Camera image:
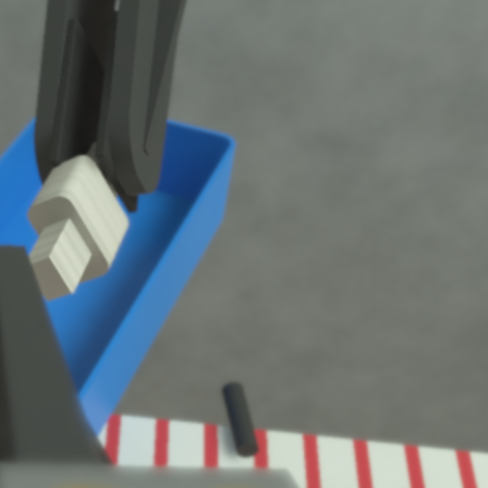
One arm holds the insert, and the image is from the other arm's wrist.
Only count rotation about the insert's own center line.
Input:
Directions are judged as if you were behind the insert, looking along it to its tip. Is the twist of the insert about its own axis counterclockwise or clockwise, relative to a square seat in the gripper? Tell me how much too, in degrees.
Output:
Clockwise, 16°

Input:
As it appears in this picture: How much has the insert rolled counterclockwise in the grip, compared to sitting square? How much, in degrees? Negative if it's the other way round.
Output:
16

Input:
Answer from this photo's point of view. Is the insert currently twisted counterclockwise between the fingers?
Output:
Yes

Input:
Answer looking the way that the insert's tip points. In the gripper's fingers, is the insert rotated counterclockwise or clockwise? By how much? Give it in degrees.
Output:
Clockwise, 16°
